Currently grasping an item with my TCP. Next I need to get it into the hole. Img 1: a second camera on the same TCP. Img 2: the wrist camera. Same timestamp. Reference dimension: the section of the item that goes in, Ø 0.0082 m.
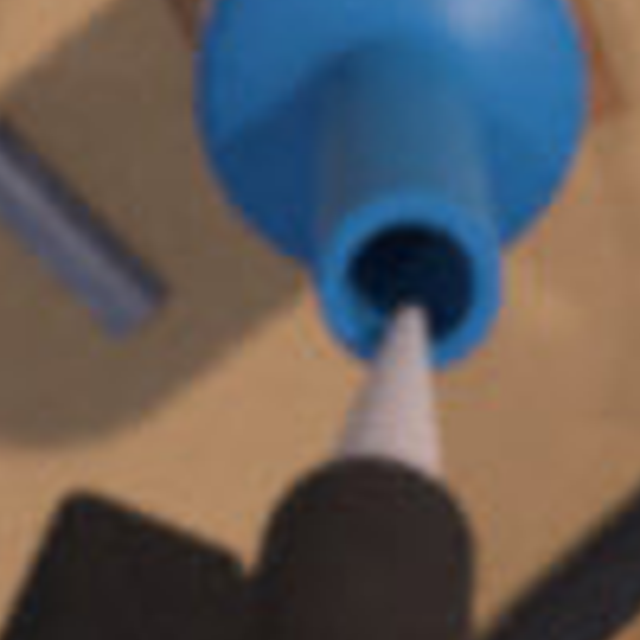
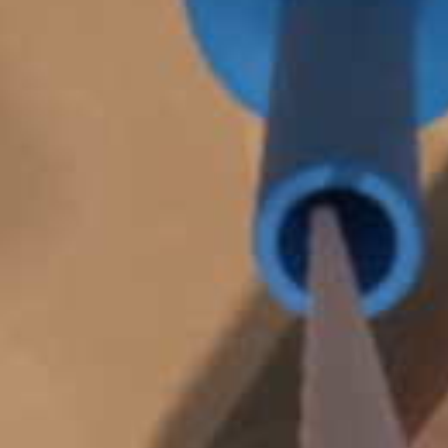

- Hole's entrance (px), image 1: (409, 286)
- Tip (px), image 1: (409, 320)
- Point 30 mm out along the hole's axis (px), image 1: (423, 422)
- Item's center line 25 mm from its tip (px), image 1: (391, 422)
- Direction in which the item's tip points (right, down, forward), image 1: [0.03, -0.32, 0.95]
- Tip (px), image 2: (323, 218)
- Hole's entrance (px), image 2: (337, 244)
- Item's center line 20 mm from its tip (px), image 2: (340, 348)
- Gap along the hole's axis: 0 mm
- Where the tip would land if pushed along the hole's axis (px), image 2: (323, 217)
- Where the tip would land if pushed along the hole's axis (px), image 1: (409, 319)

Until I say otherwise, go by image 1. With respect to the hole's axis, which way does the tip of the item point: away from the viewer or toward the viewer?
Away

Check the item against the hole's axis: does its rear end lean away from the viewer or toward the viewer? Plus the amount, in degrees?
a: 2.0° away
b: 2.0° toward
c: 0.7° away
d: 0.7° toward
b

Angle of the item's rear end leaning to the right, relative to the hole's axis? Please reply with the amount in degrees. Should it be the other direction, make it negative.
-3.6

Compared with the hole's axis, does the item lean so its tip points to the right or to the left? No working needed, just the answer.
Right

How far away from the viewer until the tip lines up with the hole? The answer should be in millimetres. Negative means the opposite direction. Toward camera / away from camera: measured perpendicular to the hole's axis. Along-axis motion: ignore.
-2
